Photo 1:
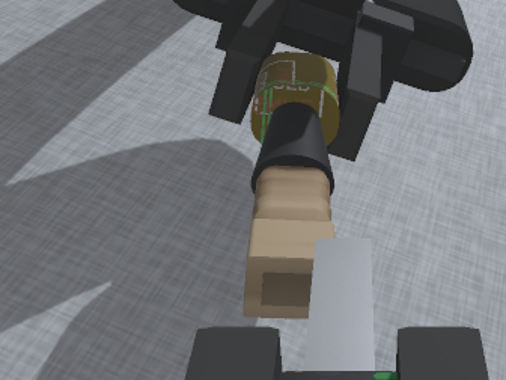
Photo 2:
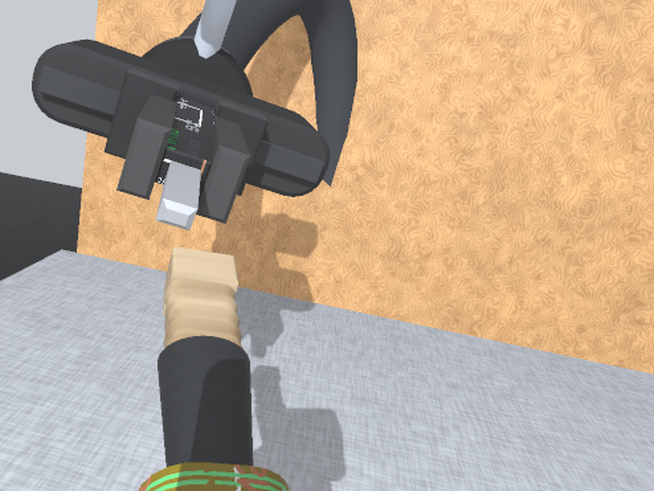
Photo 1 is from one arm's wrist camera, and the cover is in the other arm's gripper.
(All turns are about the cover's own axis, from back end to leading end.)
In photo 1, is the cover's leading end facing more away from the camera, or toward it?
Toward
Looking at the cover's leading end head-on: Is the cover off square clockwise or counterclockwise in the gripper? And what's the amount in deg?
13° counterclockwise
